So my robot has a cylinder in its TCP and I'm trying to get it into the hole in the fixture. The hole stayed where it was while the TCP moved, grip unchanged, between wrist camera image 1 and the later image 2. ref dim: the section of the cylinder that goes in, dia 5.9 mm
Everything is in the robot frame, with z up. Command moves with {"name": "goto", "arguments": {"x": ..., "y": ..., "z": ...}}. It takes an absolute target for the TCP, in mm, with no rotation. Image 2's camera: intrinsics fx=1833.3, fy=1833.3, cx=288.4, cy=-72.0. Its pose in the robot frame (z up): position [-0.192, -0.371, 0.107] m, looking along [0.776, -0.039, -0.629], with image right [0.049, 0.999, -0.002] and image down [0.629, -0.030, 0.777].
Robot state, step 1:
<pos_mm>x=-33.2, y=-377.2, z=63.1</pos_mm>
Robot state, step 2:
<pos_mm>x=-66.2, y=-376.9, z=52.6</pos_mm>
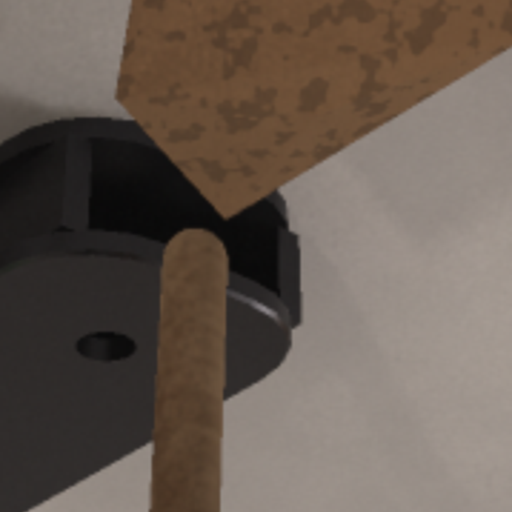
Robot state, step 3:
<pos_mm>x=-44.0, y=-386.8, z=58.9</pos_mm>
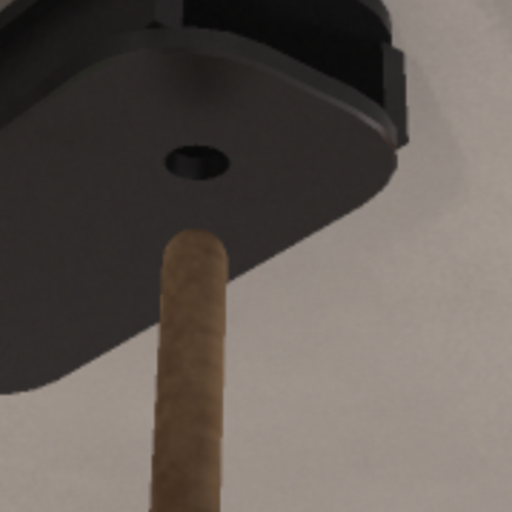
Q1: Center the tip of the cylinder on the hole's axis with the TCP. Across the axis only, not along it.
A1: {"name": "goto", "arguments": {"x": -44.1, "y": -387.0, "z": 58.9}}
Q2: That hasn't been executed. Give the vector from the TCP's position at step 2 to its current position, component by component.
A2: x=22.2, y=-9.9, z=6.3
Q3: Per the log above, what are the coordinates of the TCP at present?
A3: x=-44.0, y=-386.8, z=58.9
